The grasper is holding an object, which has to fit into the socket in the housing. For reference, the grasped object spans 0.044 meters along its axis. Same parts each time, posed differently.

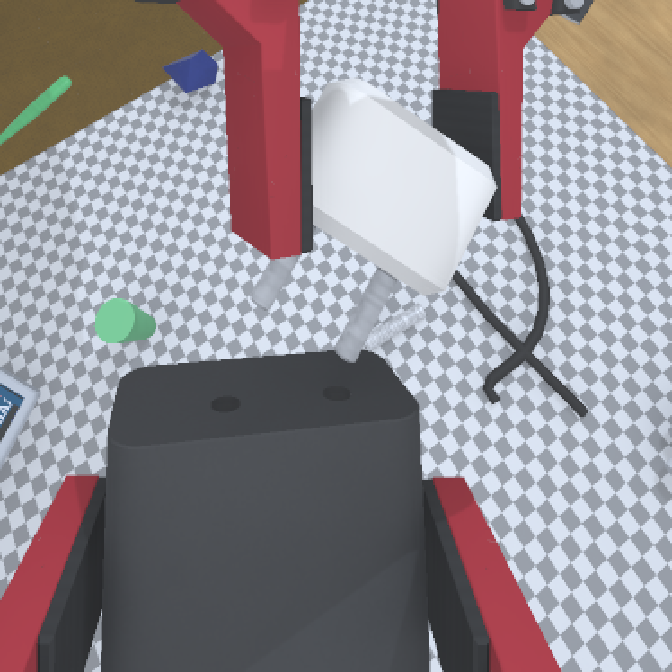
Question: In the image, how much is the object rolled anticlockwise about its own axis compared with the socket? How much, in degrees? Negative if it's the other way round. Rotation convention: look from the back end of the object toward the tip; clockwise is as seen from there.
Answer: 3.3

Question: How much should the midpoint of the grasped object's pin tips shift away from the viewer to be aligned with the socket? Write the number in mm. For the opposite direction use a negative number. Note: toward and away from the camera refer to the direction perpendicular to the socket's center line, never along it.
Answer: -7.3

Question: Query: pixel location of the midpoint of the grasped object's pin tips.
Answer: (301, 331)

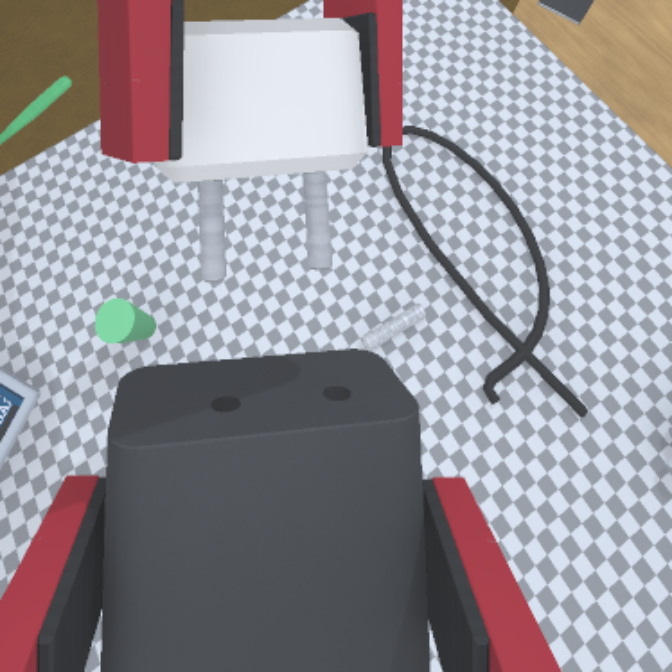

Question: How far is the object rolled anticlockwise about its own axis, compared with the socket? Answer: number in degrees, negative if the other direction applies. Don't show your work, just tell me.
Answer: 1.0

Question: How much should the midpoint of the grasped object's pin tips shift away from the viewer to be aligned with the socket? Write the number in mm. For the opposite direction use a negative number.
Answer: -1.3

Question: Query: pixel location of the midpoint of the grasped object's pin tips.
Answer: (268, 273)

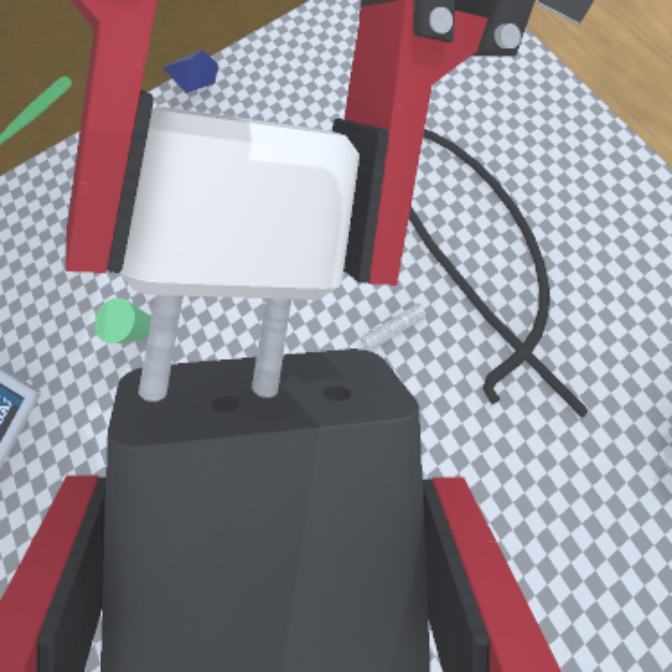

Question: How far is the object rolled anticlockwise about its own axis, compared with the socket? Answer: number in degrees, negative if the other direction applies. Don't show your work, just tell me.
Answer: 11.3

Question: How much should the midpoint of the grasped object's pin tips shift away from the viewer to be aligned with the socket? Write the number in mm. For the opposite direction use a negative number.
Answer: 2.8

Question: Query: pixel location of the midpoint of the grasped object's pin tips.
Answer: (210, 394)

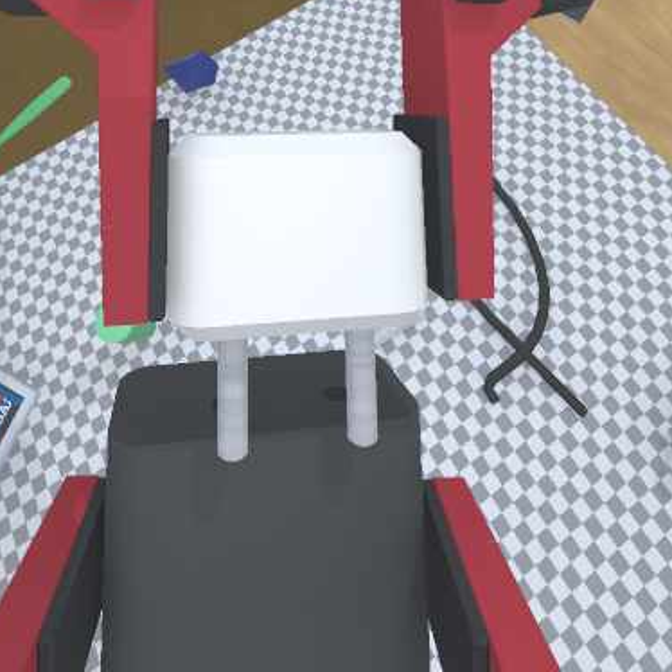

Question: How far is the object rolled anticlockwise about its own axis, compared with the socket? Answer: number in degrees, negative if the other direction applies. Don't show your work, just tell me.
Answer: 0.0

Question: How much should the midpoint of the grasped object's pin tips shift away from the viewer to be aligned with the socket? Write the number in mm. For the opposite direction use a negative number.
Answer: 14.3

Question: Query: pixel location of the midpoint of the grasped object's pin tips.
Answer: (299, 447)

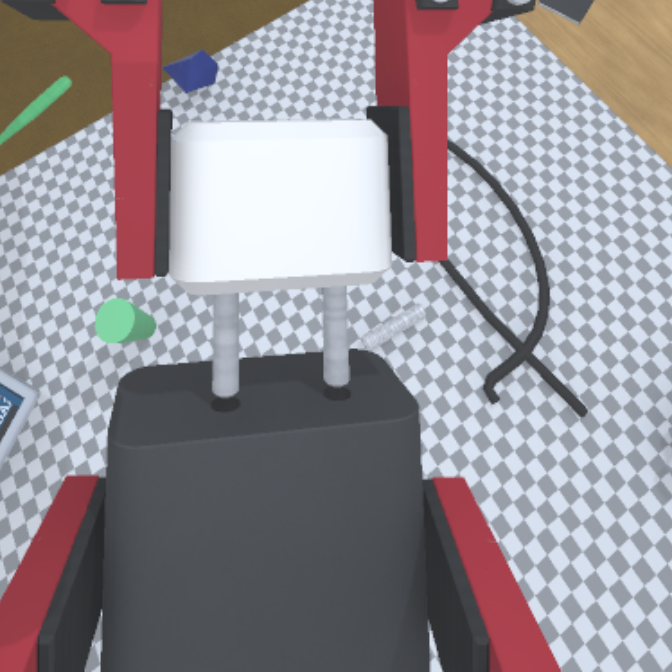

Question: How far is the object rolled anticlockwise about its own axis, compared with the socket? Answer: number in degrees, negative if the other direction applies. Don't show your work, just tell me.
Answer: 0.0

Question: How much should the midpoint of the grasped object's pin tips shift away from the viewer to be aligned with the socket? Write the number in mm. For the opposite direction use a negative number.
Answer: 0.0

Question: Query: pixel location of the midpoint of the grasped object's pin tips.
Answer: (282, 387)

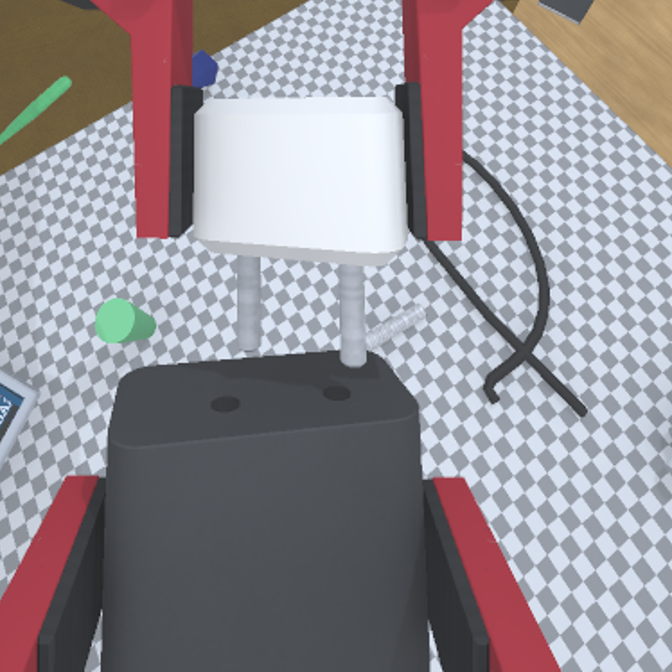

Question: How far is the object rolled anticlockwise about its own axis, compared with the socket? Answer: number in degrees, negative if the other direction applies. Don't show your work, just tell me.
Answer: -29.1

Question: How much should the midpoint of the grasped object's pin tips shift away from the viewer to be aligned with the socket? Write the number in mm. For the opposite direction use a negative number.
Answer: -2.4

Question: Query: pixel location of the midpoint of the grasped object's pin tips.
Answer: (299, 355)

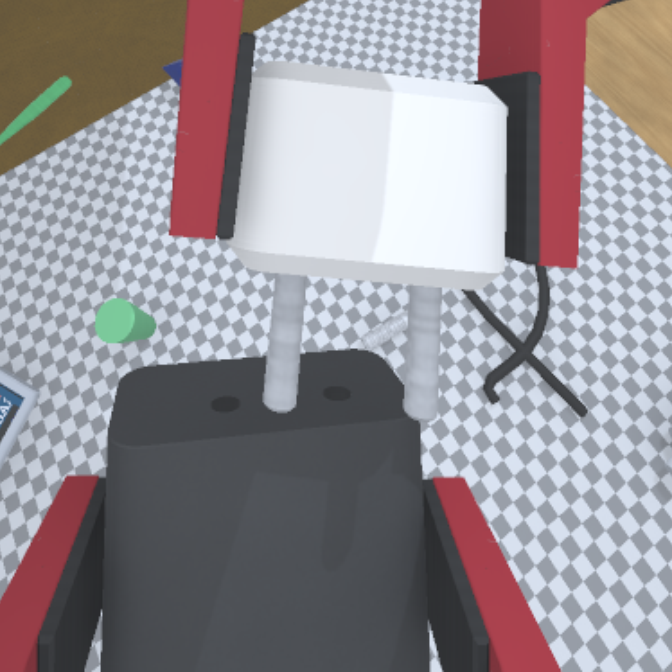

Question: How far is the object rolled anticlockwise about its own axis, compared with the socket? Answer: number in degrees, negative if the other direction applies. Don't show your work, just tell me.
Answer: -3.2

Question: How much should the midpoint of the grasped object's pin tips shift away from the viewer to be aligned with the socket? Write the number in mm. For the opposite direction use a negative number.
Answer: 21.7

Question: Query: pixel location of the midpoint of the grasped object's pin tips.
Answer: (350, 411)
